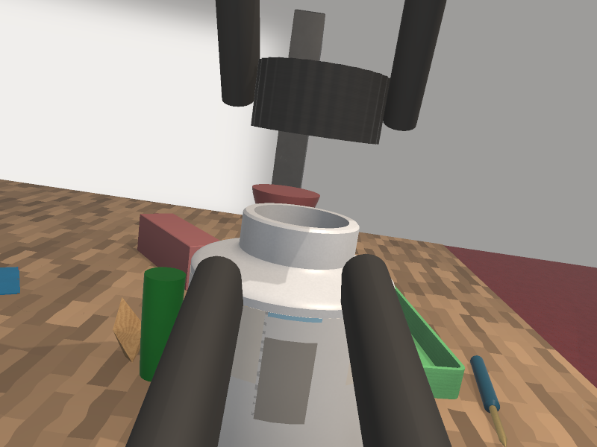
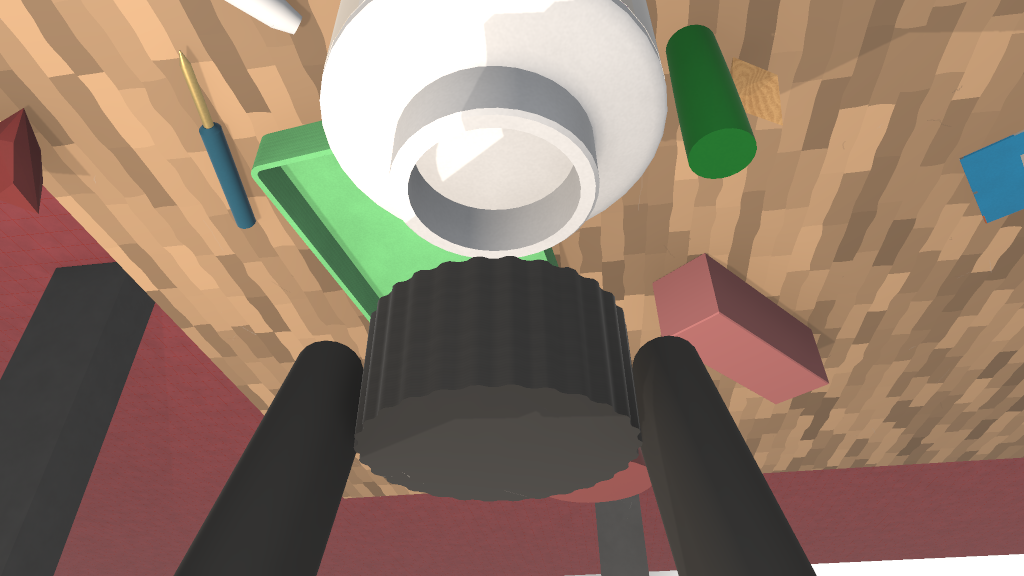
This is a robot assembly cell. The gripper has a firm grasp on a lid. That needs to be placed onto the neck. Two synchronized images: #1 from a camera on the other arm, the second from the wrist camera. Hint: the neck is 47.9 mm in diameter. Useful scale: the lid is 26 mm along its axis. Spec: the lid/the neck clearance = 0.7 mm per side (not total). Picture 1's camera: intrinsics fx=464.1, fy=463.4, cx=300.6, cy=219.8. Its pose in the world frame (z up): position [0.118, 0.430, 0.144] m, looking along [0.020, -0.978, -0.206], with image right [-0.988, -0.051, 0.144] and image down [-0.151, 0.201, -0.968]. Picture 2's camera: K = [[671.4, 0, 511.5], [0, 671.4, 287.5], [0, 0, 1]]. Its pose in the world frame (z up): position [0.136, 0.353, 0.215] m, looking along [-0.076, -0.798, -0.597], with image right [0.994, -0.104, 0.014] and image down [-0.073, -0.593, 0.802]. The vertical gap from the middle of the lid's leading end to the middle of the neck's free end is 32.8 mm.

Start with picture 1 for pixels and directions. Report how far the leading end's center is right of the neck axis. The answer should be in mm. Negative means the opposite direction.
0.3

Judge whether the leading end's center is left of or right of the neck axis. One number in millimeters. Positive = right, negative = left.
0.3

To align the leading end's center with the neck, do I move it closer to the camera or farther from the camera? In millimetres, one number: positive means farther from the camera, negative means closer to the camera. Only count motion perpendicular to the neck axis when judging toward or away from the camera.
-8.1

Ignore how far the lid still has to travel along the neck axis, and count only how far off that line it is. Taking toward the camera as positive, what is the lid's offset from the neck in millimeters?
-8.1 mm

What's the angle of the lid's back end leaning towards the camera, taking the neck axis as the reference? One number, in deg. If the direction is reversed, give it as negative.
0.0

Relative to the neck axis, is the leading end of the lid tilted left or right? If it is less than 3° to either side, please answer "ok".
ok
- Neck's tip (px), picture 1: (301,215)
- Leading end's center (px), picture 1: (314,134)
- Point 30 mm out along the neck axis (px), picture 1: (312,142)
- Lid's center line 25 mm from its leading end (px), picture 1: (324,72)
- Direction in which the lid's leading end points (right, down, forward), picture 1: [-0.14, 0.97, 0.21]
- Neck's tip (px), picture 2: (494,195)
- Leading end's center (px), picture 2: (498,336)
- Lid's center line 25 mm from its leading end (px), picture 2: (498,449)
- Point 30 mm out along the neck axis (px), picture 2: (494,303)
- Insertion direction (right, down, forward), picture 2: [-0.01, -0.80, 0.60]
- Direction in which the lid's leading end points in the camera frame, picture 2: [-0.01, -0.80, 0.60]
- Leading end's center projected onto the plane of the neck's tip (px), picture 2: (498,219)
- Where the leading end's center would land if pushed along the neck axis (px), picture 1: (303,212)

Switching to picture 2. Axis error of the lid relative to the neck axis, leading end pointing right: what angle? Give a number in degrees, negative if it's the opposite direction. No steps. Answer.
0.0
